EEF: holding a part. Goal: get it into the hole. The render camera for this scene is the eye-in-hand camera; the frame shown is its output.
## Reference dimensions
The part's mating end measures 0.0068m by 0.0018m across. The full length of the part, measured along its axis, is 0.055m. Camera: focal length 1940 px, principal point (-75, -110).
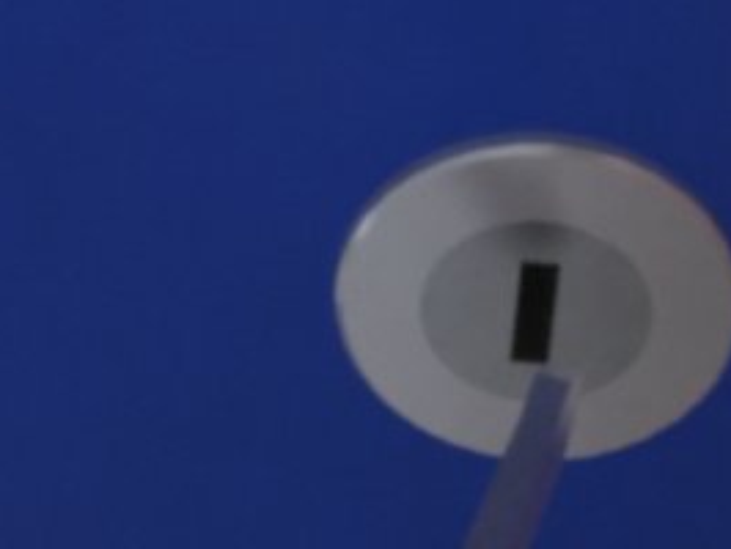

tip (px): (563, 381)
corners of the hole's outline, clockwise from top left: (520, 260), (560, 263), (548, 364), (509, 360)
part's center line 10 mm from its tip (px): (513, 497)
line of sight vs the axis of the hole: 38 deg
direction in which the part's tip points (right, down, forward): [0.51, -0.39, 0.77]
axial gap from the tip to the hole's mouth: 7 mm
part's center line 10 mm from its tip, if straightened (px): (582, 513)
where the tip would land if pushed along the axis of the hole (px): (552, 302)
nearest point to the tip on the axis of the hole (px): (544, 392)
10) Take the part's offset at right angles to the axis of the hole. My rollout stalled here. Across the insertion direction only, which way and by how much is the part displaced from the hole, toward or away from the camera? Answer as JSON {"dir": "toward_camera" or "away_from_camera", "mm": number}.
{"dir": "toward_camera", "mm": 1}
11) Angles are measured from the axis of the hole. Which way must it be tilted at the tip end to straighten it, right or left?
left
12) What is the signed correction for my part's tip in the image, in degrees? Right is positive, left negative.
-19°
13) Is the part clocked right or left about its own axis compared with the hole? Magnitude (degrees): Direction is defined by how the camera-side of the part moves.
0 deg
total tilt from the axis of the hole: 19 deg
